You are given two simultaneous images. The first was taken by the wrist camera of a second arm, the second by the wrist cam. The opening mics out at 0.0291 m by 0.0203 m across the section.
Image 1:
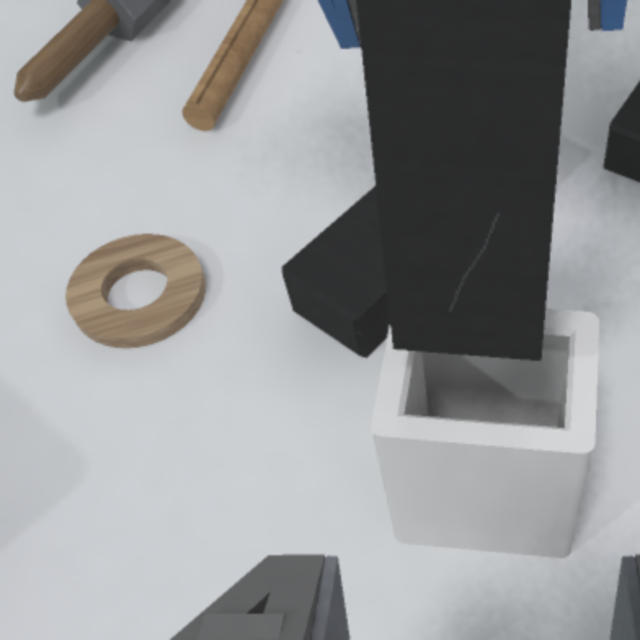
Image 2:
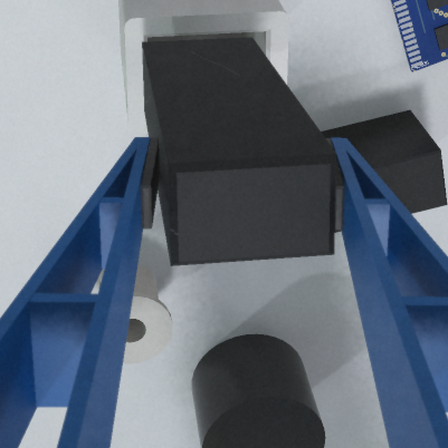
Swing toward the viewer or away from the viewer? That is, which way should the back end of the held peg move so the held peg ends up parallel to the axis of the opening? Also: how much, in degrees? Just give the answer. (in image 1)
Toward, 7.8 deg
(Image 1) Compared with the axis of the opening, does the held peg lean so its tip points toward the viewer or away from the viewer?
Toward
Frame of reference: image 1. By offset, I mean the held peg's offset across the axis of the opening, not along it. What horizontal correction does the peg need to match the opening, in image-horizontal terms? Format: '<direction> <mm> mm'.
right 3 mm
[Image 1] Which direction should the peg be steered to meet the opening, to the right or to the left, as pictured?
It should be steered to the right.
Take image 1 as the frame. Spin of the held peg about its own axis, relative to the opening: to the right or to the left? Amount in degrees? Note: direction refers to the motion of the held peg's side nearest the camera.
Left, 0.2 deg
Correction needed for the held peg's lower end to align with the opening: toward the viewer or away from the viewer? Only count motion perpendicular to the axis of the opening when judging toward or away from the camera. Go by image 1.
Toward
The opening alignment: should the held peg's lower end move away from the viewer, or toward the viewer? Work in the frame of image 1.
Toward
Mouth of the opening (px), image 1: (489, 371)
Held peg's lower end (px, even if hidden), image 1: (472, 325)
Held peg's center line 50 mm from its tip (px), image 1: (470, 68)
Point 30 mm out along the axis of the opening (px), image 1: (490, 265)
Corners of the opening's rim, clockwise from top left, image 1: (418, 321), (570, 333), (565, 425), (403, 411)
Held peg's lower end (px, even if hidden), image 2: (197, 73)
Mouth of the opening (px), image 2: (207, 74)
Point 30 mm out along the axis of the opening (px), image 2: (225, 129)
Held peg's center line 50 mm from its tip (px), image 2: (227, 147)
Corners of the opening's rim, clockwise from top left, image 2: (147, 38), (266, 32), (265, 107), (149, 114)
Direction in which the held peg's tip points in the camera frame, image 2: [-0.11, -0.24, 0.96]
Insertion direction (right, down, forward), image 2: [-0.12, -0.37, 0.92]
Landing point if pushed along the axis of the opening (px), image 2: (193, 59)
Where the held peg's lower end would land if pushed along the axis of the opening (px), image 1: (472, 351)
